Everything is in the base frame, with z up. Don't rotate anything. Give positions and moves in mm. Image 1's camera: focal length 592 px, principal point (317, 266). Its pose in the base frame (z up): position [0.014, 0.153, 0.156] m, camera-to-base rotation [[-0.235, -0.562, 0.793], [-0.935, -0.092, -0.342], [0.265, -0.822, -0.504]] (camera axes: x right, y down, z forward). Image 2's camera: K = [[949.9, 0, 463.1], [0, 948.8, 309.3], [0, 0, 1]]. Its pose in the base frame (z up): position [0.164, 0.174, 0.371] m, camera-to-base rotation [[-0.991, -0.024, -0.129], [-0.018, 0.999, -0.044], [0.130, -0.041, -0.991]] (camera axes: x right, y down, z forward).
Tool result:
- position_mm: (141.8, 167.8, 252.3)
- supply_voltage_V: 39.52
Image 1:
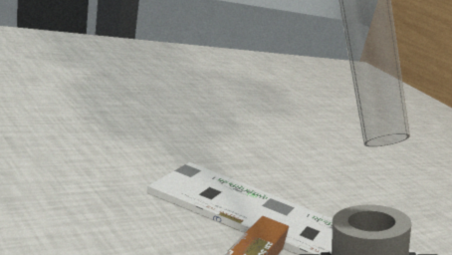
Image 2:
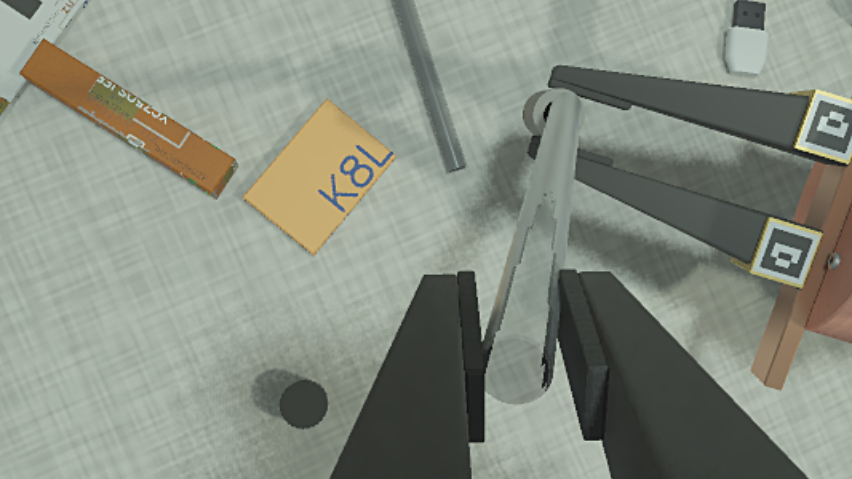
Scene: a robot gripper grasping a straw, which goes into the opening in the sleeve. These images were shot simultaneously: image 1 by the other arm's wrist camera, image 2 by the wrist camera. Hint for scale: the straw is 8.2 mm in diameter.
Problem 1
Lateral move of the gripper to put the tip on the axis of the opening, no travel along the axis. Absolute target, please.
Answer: (141.6, 169.9, 251.8)

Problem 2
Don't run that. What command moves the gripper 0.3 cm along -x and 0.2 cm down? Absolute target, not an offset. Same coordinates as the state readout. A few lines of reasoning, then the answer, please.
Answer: Now at (141.8, 167.8, 252.3)
Move by (-3.0, 0.0, -2.0)
x: 141.8 - 3.0 = 138.8
y: 167.8 + 0.0 = 167.8
z: 252.3 - 2.0 = 250.3
Final answer: (138.8, 167.8, 250.3)
